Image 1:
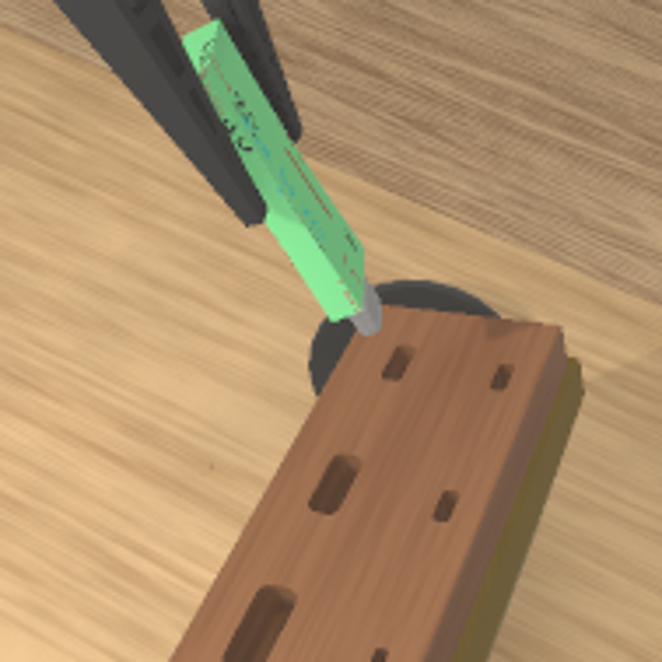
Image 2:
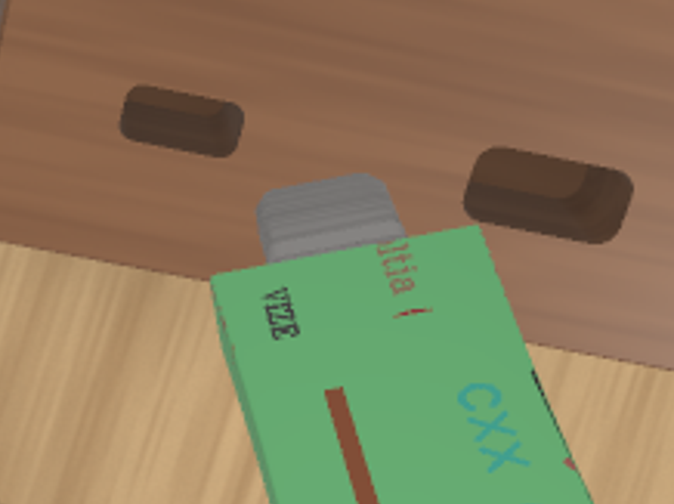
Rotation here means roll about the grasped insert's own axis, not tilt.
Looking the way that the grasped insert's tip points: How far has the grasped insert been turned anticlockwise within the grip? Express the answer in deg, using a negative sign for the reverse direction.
+10
